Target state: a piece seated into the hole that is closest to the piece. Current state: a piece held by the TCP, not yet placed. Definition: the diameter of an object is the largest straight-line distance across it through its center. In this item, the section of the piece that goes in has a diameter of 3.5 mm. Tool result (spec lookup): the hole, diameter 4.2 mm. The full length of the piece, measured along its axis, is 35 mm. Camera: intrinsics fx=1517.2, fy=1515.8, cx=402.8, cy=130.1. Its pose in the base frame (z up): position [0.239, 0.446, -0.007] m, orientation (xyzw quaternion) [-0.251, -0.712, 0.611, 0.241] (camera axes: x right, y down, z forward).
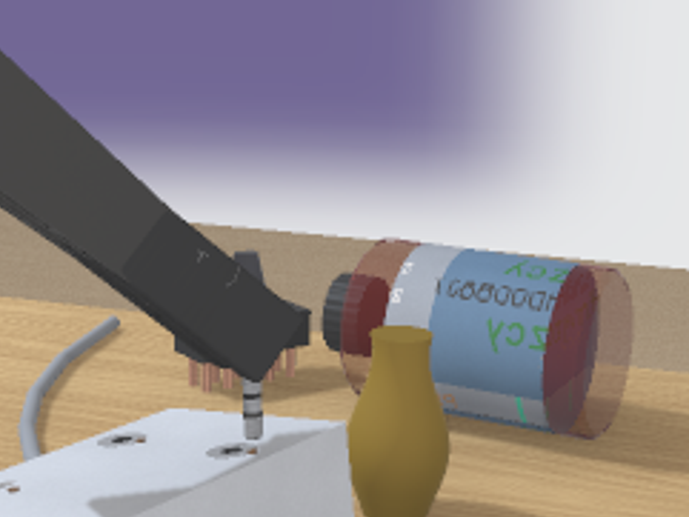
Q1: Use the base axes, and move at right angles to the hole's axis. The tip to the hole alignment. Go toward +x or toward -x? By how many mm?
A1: +x, 4.5 mm

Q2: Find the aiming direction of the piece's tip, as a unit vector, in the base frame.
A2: [0.01, 0.12, -0.99]

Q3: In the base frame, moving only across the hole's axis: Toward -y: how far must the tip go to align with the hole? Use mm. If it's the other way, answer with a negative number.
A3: 1.0

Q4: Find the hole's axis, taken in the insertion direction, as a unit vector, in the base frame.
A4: [-0.04, 0.14, -0.99]

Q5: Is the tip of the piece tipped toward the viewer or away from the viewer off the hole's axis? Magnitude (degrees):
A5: toward, 1°

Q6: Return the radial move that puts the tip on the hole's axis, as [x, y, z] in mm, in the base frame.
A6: [4.5, -1.0, -0.3]
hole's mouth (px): (231, 450)
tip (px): (253, 438)
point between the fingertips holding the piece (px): (256, 341)
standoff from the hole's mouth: 1.4 mm
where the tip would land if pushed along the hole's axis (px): (254, 445)
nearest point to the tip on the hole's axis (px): (231, 443)
